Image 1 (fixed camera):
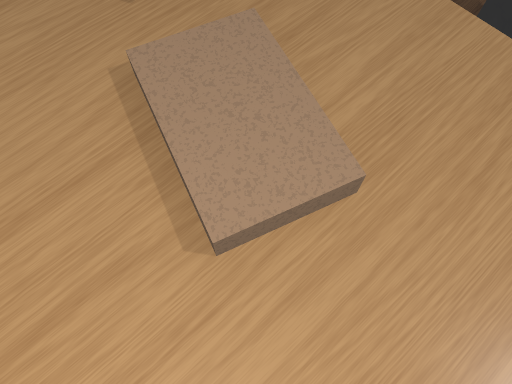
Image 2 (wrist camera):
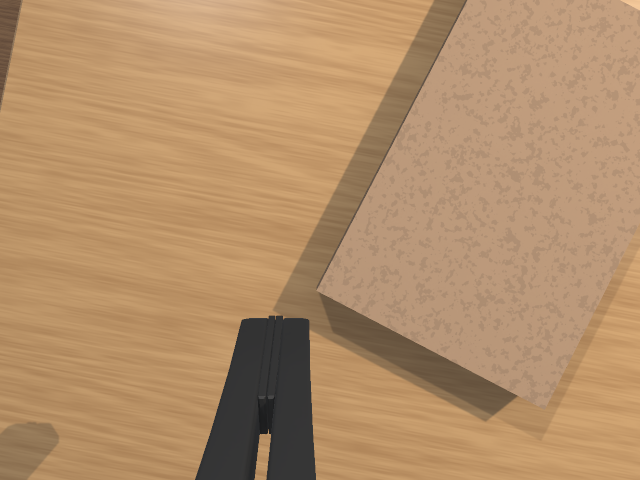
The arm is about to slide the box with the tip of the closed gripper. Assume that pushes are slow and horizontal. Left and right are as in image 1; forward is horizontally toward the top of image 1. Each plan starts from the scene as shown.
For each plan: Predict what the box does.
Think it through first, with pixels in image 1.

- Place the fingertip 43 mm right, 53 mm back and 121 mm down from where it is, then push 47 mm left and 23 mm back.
Center of mass: [237, 118]
Path: [310, 62] to [253, 83]
Looking along the push, its line passes 27 mm right of the center of mass.
Pushing on the right turns it counterclockwise.
Answer: It slides, and turns counterclockwise by about 15° (seen from above).

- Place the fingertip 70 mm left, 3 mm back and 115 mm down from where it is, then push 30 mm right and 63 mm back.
Center of mass: [237, 118]
Path: [177, 12] to [208, 68]
Looking along the push, its line passes 1 mm right of the center of mass.
That leaves almost no lever to turn it.
Answer: It slides along with almost no turn.

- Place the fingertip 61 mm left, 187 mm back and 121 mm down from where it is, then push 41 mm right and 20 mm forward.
Center of mass: [237, 118]
Path: [169, 213] to [231, 187]
Looking along the push, its line passes 49 mm right of the center of mass.
Pushing on the right turns it counterclockwise.
Answer: It slides, and turns counterclockwise by about 15° (seen from above).

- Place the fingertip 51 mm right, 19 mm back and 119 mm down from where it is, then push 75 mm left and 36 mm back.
Center of mass: [237, 118]
Path: [317, 30] to [228, 61]
Looking along the push, its line passes 54 mm right of the center of mass.
Pushing on the right turns it counterclockwise.
Answer: It slides, and turns counterclockwise by about 20° (seen from above).

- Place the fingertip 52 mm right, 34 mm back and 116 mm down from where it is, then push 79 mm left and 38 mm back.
Center of mass: [237, 118]
Path: [320, 41] to [223, 76]
Looking along the push, its line passes 40 mm right of the center of mass.
Pushing on the right turns it counterclockwise.
Answer: It slides, and turns counterclockwise by about 25° (seen from above).

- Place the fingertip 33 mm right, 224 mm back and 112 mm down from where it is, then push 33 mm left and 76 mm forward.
Center of mass: [237, 118]
Path: [312, 262] to [259, 156]
Looking along the push, its line passes 1 mm right of the center of mass.
That leaves almost no lever to turn it.
Answer: It slides along with almost no turn.

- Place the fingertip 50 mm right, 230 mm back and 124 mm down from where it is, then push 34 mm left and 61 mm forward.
Center of mass: [237, 118]
Path: [337, 278] to [282, 192]
The line of the push goes through the center of mass.
That leaves almost no lever to turn it.
Answer: It slides along with almost no turn.

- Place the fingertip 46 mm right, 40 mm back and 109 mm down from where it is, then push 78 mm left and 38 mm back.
Center of mass: [237, 118]
Path: [314, 39] to [216, 74]
Looking along the push, its line passes 38 mm right of the center of mass.
Pushing on the right turns it counterclockwise.
Answer: It slides, and turns counterclockwise by about 30° (seen from above).
